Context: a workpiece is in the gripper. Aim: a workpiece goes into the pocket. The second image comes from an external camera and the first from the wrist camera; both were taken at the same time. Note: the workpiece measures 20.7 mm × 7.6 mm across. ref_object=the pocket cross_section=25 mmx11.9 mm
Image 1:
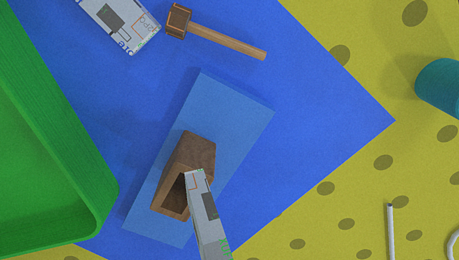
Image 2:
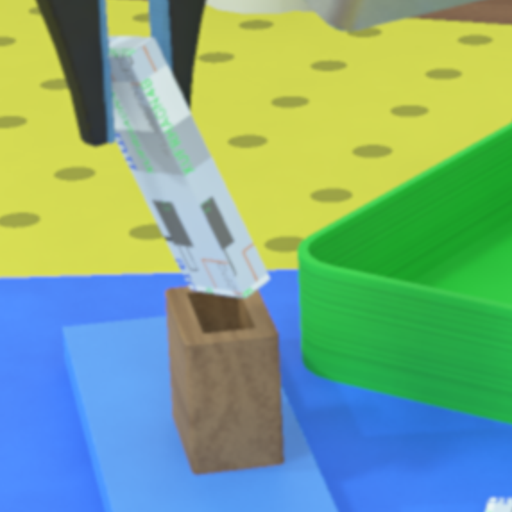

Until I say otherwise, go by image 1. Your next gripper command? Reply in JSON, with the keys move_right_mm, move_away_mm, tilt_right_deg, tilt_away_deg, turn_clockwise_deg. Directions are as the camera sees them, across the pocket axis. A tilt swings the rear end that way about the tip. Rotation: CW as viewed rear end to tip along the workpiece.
{"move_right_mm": -5.6, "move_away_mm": 18.4, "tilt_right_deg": -20, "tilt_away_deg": -8, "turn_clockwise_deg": 29}
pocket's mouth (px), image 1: x=180, y=194
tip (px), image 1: x=194, y=186
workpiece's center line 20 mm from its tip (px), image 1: x=206, y=227
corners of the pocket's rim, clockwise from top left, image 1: x=180, y=172, x=202, y=181, x=181, y=214, x=160, y=206
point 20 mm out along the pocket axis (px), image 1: x=173, y=226
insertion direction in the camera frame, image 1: [-0.02, -0.45, 0.89]
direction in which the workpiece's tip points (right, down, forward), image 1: [-0.32, -0.60, 0.74]
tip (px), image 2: x=230, y=285
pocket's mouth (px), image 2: x=220, y=310
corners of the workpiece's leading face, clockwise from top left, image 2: x=193, y=290, x=215, y=273, x=268, y=281, x=245, y=298
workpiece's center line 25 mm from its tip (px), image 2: x=183, y=188
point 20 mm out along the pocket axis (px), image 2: x=216, y=228
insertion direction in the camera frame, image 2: [0.00, 0.93, 0.37]
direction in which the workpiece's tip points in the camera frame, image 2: [0.36, 0.84, 0.41]
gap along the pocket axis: 13.6 mm
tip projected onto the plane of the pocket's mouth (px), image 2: x=233, y=342
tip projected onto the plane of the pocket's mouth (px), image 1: x=197, y=167

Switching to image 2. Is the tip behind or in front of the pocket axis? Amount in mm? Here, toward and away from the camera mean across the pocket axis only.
19.0 mm in front

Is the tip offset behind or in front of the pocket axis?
in front

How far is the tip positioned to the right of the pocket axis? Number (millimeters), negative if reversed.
2.5

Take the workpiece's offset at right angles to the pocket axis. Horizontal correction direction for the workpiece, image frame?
left
